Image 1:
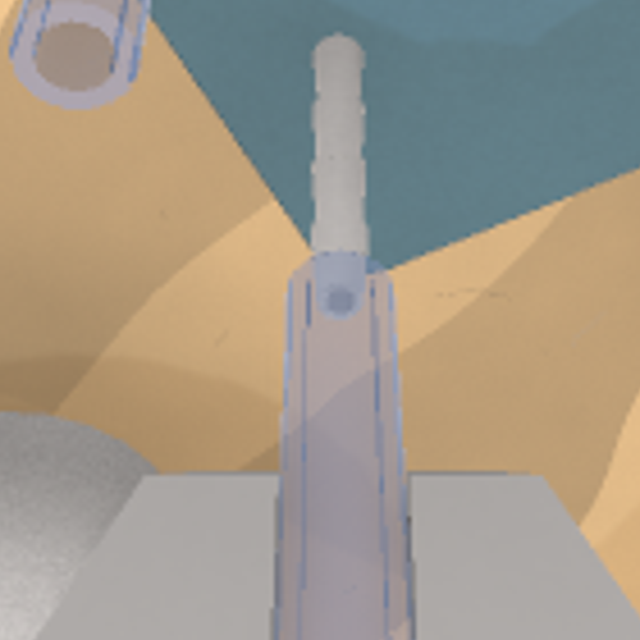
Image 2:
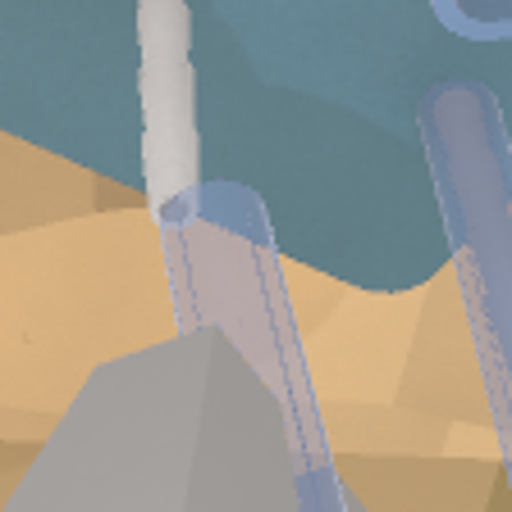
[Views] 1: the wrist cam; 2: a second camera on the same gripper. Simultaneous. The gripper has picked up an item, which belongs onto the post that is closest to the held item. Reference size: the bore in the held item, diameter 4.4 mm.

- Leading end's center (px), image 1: (340, 292)
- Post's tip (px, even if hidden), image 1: (340, 301)
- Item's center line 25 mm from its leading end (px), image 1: (343, 596)
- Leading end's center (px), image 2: (212, 219)
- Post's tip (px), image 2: (174, 211)
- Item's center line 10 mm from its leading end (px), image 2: (238, 333)
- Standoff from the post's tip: 2.1 mm
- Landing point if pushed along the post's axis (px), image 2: (210, 195)
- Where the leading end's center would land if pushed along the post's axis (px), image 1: (340, 269)
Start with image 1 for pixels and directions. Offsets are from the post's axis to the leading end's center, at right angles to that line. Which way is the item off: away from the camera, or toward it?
toward
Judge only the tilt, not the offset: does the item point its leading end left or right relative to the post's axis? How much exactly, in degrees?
0°
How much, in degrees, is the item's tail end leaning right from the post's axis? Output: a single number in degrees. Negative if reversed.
0
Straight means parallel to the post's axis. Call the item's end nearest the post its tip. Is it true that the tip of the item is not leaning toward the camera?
Yes
